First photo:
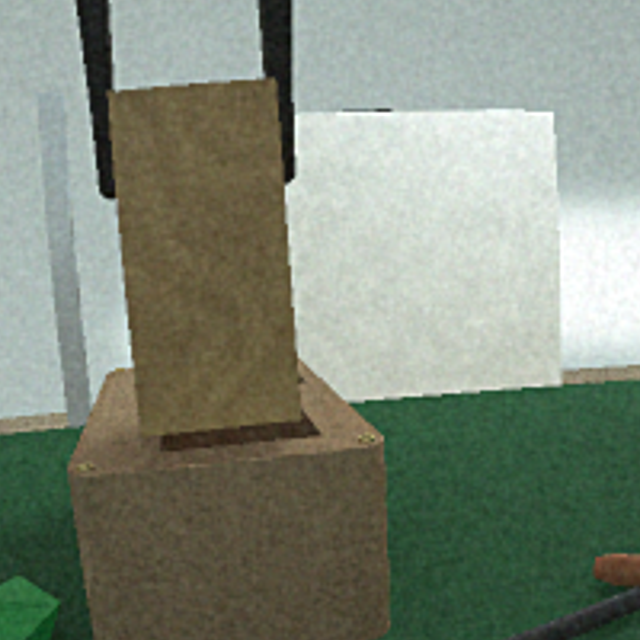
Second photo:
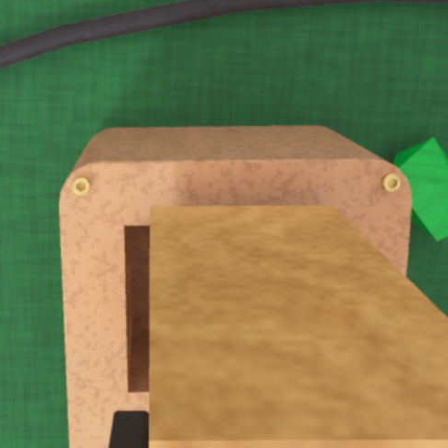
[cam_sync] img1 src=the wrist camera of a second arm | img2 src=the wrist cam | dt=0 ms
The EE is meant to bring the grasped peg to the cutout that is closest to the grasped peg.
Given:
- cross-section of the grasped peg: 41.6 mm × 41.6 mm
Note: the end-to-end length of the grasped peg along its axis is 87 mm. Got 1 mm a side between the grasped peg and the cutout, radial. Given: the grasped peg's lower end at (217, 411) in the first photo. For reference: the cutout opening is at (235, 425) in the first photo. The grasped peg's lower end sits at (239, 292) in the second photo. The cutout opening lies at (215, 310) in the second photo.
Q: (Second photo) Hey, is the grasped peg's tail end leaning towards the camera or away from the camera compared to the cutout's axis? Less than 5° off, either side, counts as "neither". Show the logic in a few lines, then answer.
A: If it were straight, the grasped peg would be seen about 23° from end-on
It's seen about 24° from end-on
Its tail end leans 24 - 23 = 1° away from the camera, so its leading end points towards the camera
Final answer: neither
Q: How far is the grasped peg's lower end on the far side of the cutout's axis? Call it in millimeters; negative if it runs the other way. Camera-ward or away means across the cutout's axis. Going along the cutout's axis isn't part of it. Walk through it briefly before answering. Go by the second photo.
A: The second photo: leading end at (239, 292), cutout at (215, 310)
The first photo: leading end at (217, 411), cutout at (235, 425)
Let g be the gap along the axis, d the offset away from the second photo's camera, and s the offset to the right in the second photo
s ≈ 6.7 mm
In the second photo it looks -3.0 mm out along the axis: 0.41 g + 0.91 d - 0.04 s = -3.0
In the first photo it looks 4.3 mm out along the axis: 0.97 g + 0.22 d - 0.07 s = 4.3
Solving: g = 6.2 mm, d = -5.8 mm
Final answer: -5.8
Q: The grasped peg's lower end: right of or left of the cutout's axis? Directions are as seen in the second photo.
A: Right
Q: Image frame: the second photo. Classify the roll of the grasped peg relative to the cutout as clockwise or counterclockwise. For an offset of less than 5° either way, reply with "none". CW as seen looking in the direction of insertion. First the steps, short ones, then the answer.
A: Across its leading end, its midline runs from (150, 292) to (328, 292)
Matched to the cutout, that would run from (150, 293) to (328, 291)
So it's rolled about 1° clockwise
Final answer: none
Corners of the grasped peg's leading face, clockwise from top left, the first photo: (146, 405), (282, 391), (302, 419), (140, 436)
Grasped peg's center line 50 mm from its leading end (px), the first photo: (201, 232)
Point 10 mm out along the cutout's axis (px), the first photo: (232, 392)
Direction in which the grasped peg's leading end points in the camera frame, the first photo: [0.08, 0.96, 0.25]
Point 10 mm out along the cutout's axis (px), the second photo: (219, 328)
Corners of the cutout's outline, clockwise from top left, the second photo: (123, 225), (308, 223), (301, 390), (127, 392)
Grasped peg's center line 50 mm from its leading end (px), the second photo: (280, 414)
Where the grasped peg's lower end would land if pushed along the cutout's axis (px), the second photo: (236, 282)
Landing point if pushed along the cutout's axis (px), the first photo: (219, 433)
